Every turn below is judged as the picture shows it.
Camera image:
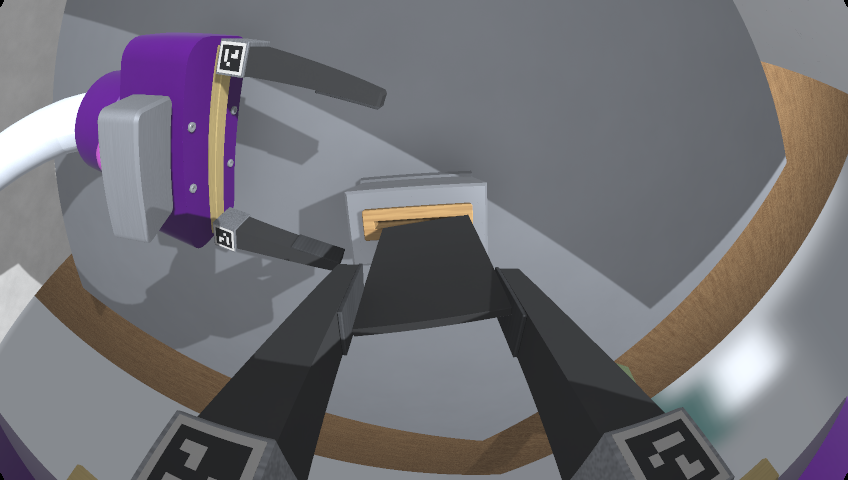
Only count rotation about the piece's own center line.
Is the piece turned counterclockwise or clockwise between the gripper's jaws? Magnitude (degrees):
Counterclockwise, 11°

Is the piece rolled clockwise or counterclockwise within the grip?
Counterclockwise

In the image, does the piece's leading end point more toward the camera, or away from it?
Away
